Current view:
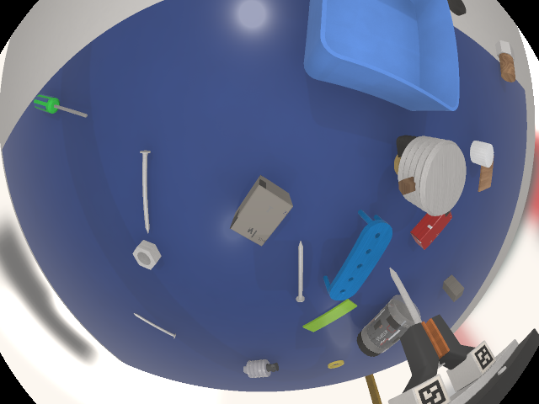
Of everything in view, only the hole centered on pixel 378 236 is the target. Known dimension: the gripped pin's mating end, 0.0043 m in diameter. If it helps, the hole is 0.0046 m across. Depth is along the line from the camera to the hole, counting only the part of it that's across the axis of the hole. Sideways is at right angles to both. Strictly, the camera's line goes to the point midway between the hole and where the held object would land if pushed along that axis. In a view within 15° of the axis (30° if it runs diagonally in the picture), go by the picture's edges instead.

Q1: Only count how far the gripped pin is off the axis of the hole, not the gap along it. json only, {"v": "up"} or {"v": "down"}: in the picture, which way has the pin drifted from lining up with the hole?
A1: {"v": "down"}

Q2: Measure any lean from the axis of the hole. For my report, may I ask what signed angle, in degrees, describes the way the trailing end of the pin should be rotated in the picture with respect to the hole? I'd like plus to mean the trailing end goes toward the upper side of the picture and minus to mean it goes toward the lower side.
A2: +6°

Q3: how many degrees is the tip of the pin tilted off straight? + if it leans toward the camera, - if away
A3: +5°

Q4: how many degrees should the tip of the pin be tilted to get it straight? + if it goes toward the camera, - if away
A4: -5°

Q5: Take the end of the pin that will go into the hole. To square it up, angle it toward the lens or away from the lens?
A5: Away from the lens
